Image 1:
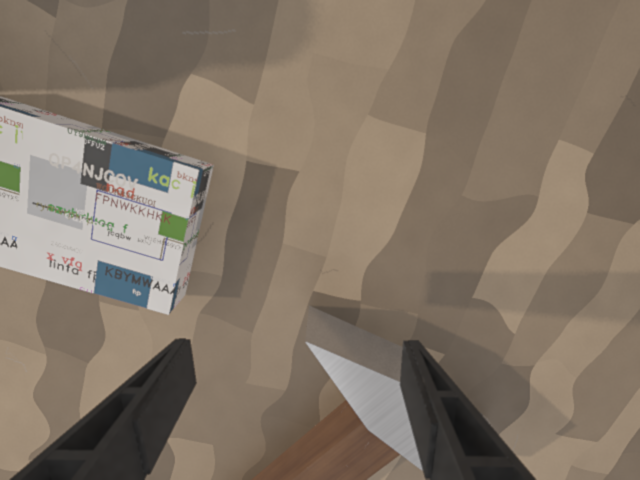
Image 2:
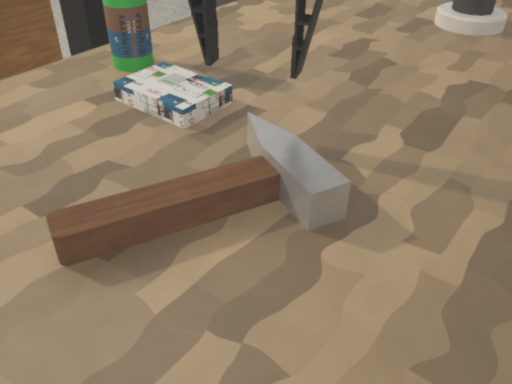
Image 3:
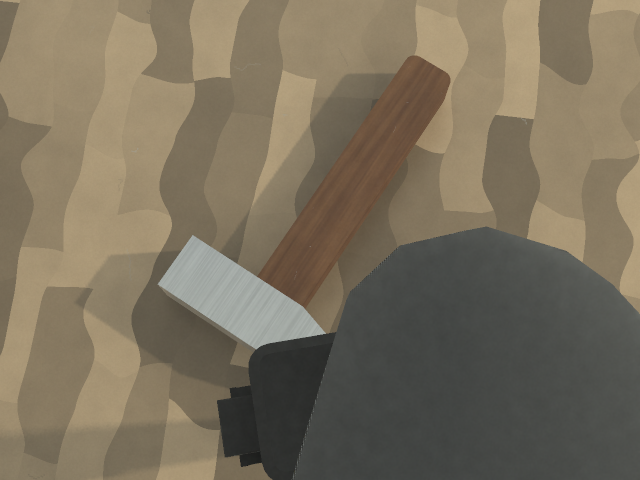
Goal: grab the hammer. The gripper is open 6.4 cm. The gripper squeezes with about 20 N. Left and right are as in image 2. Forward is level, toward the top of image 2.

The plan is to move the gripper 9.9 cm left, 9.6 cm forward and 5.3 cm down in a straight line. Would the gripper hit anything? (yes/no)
yes
